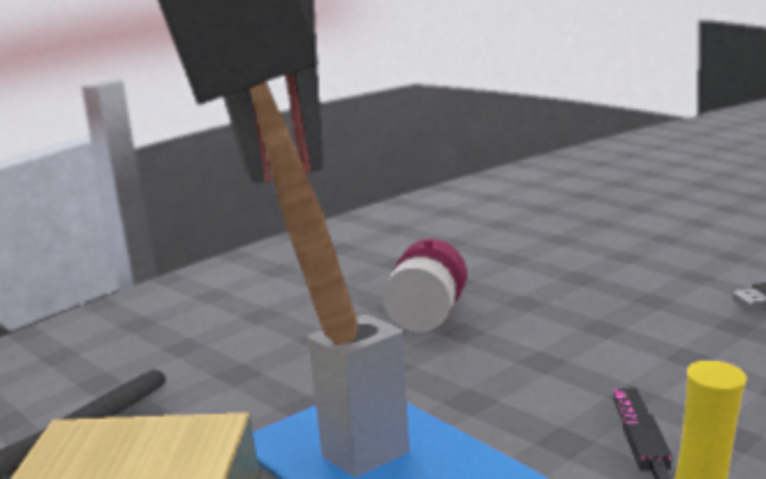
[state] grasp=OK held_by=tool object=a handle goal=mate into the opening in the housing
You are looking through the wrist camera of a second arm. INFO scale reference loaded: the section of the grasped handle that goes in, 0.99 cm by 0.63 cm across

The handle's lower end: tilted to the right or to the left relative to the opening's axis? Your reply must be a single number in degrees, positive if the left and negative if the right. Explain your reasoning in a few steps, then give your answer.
Lower end at (344,339)
50 mm back along its center line: (289,174)
If it were straight, that would be at (327,160)
The difference has a component of 38.6 px to the left
At about 4.06 px/mm, that's 38.6 / 4.06 = 9.5 mm
Its tail end leans asin(9.5 / 50) = 11° that way, so its lower end points to the right
=> -11

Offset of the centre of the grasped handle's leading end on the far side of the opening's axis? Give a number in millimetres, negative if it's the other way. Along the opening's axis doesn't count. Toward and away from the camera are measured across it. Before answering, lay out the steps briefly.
Lower end at (344,339), opening at (355,333)
Gap along the axis ≈ 0.8 mm
Pushed straight in, it lands at (344,342)
Its miss has a component of 8.2 px nearer to the camera
Scale that way ≈ 1.49 px/mm
Offset = 8.2 / 1.49 = 5.5 mm
=> -5.5

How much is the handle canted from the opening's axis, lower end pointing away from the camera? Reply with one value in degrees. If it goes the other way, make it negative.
7
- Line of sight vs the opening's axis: 66 deg
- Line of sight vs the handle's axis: 59 deg
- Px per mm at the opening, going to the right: 3.6
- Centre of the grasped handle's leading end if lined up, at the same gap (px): (354,330)
